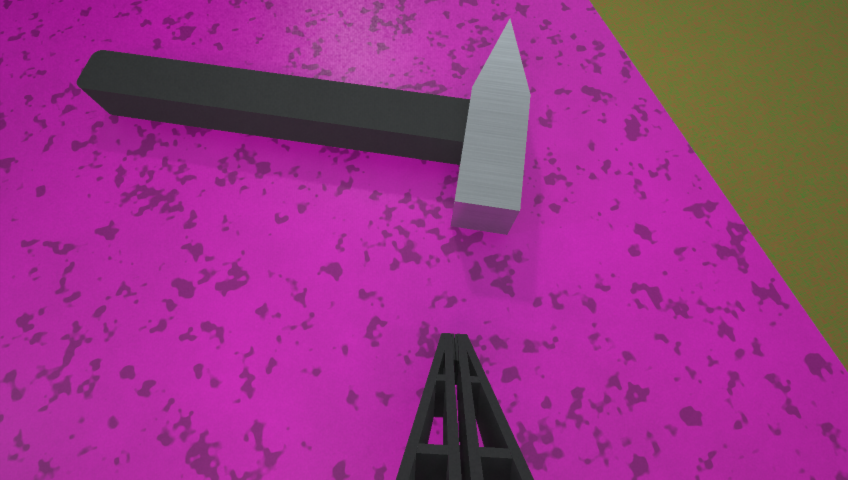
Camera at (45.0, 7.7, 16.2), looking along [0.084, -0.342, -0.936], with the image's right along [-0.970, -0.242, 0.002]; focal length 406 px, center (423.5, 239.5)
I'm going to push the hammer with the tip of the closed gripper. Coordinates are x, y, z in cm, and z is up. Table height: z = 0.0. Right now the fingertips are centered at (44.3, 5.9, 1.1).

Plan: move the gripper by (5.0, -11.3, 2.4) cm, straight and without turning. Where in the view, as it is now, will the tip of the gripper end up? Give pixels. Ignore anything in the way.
(398, 34)

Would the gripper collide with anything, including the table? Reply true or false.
false

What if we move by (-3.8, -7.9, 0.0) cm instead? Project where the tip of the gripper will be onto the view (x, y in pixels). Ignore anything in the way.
(582, 179)

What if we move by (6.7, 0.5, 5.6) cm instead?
(194, 270)

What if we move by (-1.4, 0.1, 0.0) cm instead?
(491, 357)

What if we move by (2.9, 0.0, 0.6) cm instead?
(374, 322)
